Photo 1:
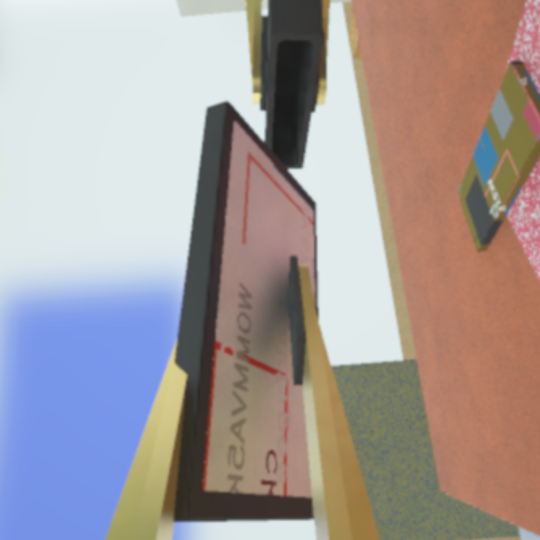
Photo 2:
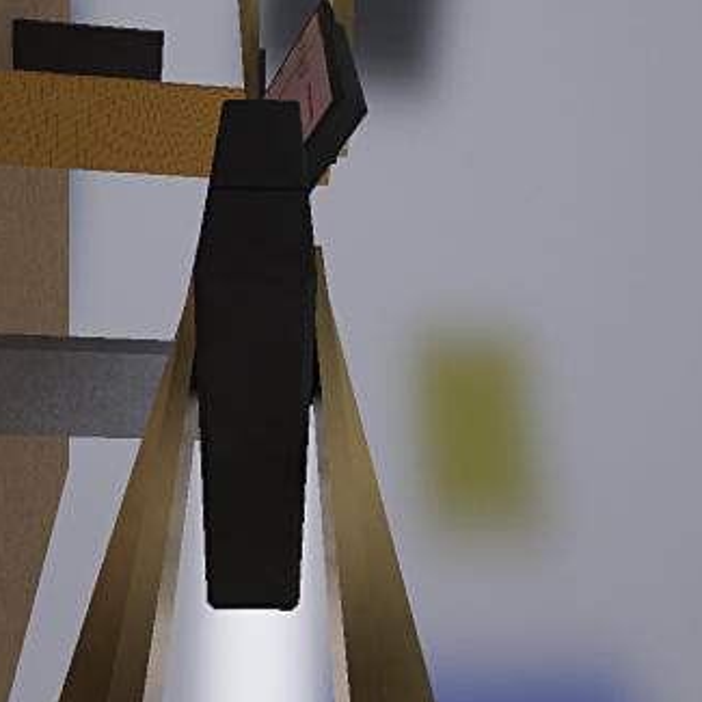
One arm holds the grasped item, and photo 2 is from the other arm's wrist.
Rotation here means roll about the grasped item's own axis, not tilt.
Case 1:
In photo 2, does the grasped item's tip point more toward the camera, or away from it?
toward
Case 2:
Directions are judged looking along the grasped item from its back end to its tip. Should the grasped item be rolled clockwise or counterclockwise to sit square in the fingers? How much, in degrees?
clockwise, 29°
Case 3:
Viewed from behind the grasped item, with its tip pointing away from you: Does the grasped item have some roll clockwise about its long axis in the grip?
no
